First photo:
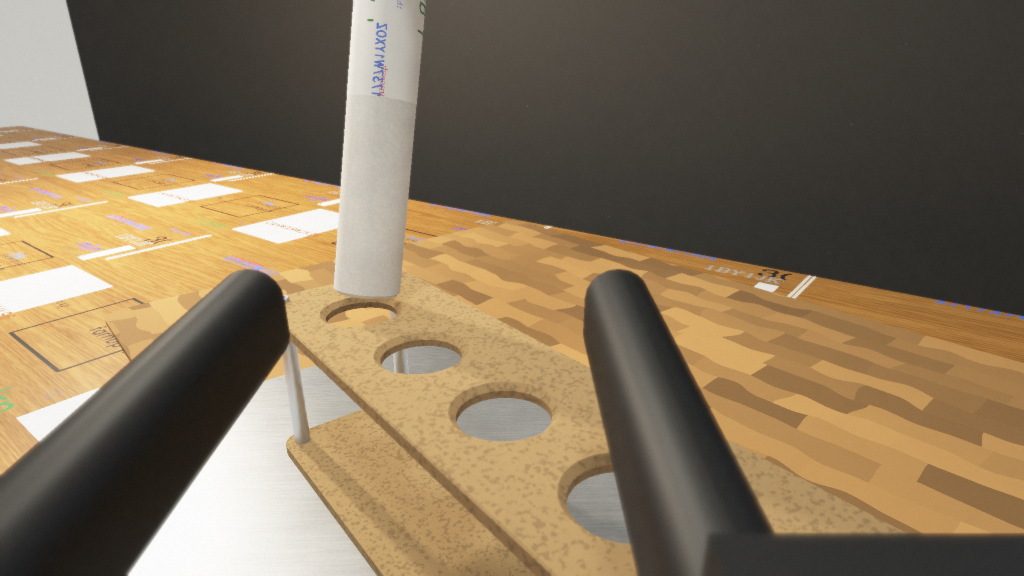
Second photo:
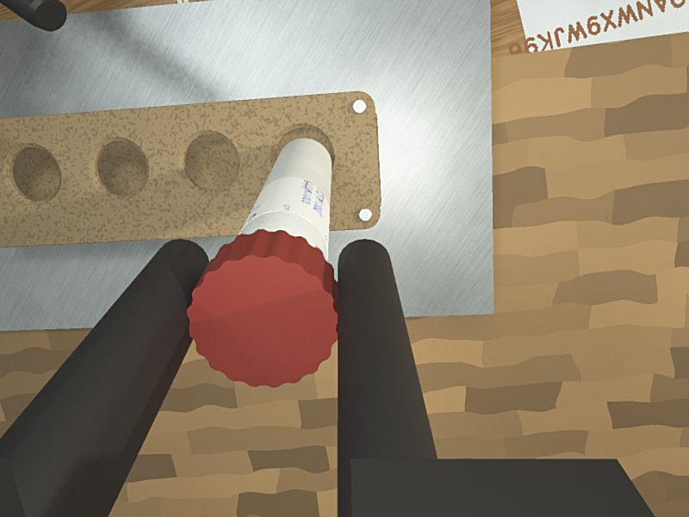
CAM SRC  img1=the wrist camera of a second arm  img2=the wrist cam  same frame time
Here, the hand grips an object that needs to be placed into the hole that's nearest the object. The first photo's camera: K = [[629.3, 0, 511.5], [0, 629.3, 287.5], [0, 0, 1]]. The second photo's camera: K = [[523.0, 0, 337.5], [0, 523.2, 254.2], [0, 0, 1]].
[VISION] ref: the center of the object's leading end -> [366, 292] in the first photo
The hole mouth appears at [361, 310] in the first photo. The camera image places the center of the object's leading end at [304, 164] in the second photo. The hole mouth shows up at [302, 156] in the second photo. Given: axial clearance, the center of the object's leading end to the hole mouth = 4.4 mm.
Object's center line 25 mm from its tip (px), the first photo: [373, 208]
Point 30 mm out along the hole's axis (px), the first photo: [350, 210]
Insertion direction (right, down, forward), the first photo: [0.01, 0.93, 0.35]
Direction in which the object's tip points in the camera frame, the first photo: [-0.12, 0.98, 0.17]
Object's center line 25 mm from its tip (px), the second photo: [300, 183]
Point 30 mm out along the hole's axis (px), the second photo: [286, 156]
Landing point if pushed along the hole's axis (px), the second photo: [306, 164]
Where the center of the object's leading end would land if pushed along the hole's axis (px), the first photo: [368, 306]
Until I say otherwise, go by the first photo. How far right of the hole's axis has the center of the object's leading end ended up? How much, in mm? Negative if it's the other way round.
2.1
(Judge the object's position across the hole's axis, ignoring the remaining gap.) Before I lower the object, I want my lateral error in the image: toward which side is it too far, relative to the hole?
The right.
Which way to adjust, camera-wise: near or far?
Near.
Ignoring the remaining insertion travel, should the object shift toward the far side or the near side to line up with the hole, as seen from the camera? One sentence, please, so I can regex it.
It should shift toward the near side.
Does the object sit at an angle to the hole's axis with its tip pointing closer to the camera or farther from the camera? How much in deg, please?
9 degrees closer
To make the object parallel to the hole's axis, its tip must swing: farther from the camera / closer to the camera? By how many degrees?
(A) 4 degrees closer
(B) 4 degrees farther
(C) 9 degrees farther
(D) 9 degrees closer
C
